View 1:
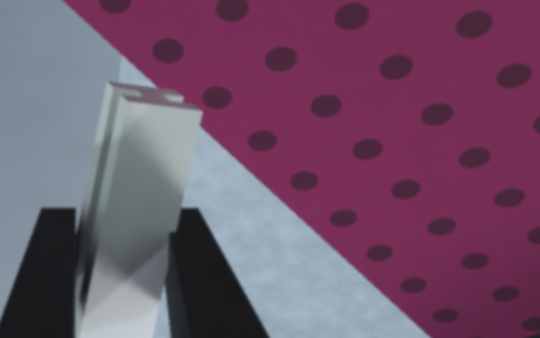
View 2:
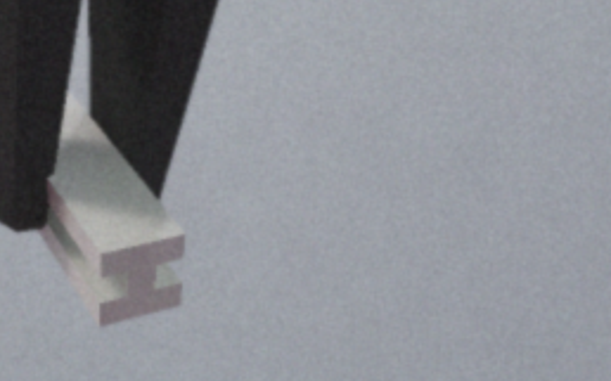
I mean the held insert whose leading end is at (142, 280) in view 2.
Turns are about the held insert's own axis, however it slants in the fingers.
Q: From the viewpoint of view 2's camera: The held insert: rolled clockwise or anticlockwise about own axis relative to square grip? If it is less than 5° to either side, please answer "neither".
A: Anticlockwise
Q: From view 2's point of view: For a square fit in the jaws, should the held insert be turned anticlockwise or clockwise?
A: Clockwise
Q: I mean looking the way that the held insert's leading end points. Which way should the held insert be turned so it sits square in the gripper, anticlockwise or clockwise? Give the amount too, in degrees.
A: Anticlockwise, 13.3°
